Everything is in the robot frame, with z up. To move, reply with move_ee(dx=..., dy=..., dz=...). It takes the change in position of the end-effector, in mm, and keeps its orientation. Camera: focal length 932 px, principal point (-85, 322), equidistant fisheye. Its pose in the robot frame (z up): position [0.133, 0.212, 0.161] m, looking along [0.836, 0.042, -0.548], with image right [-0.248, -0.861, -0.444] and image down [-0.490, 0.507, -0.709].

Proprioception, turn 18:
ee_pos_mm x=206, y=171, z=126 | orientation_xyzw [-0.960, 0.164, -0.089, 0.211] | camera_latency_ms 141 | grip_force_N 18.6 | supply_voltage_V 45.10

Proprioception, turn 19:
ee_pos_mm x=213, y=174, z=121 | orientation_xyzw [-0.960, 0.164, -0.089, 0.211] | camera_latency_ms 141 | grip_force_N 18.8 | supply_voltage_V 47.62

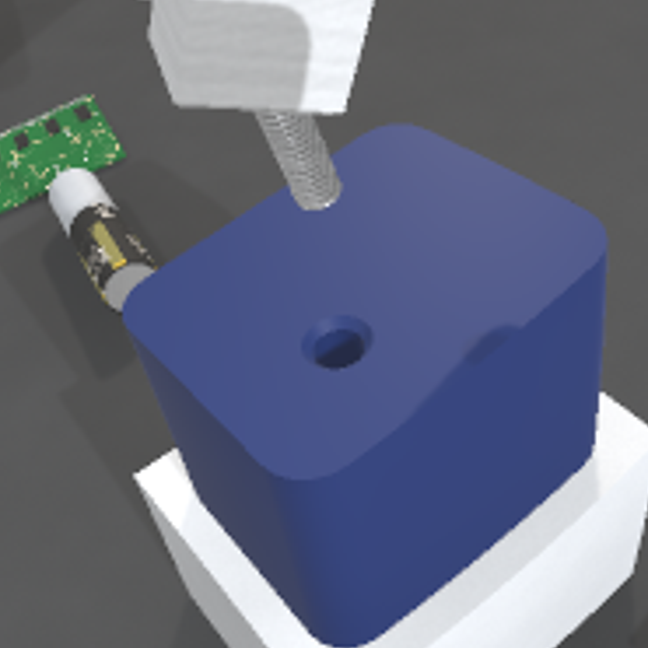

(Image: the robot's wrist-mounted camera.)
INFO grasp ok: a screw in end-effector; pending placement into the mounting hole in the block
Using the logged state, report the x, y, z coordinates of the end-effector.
x=213, y=174, z=121
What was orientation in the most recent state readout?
[-0.960, 0.164, -0.089, 0.211]
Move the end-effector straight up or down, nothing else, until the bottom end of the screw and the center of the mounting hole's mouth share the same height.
move_ee(dx=0, dy=0, dz=-23)
